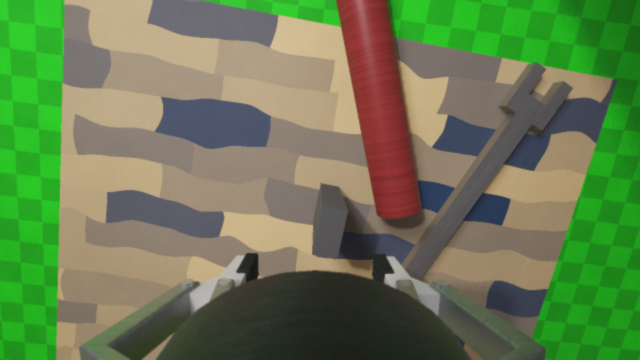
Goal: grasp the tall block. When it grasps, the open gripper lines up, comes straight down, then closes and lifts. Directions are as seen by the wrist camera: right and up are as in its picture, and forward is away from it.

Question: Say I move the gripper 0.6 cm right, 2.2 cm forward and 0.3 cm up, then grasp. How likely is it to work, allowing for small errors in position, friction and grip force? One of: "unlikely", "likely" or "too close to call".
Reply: too close to call

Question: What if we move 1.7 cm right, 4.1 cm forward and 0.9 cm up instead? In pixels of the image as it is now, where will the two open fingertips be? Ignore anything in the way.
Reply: (298, 232) and (387, 232)

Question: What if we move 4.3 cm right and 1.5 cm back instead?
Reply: (345, 273) and (471, 274)

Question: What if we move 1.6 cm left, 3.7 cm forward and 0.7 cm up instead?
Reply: (245, 237) and (337, 238)

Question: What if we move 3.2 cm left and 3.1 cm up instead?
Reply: (195, 202) and (309, 203)

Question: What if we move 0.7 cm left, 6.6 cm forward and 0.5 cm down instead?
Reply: (267, 245) and (347, 246)

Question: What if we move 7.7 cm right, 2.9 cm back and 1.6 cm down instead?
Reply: (430, 323) and (570, 323)
